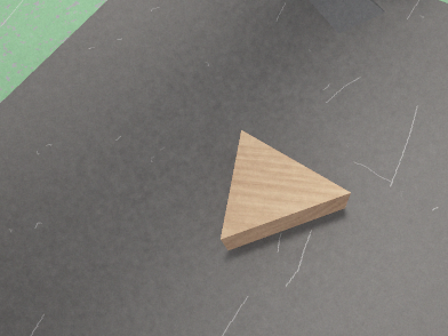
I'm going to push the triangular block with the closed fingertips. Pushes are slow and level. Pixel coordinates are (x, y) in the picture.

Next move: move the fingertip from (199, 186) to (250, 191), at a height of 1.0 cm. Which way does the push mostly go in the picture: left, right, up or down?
right

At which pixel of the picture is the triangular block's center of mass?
(272, 193)

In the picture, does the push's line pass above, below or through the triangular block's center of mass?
Through it

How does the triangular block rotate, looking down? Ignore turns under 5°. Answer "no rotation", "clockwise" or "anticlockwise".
no rotation
